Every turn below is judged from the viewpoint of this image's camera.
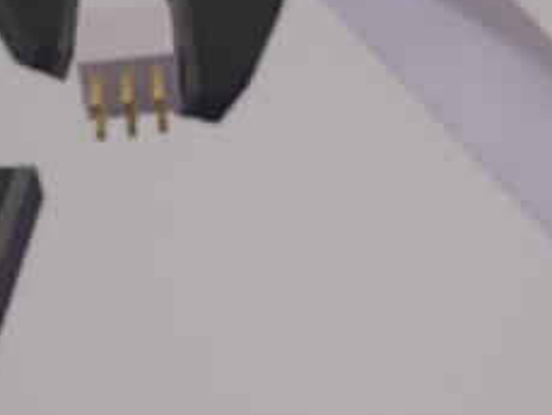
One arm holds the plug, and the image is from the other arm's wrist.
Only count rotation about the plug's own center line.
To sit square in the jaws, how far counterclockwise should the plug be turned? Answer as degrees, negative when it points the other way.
-26
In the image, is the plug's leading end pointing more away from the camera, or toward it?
toward
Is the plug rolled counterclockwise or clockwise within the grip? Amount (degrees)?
counterclockwise, 26°
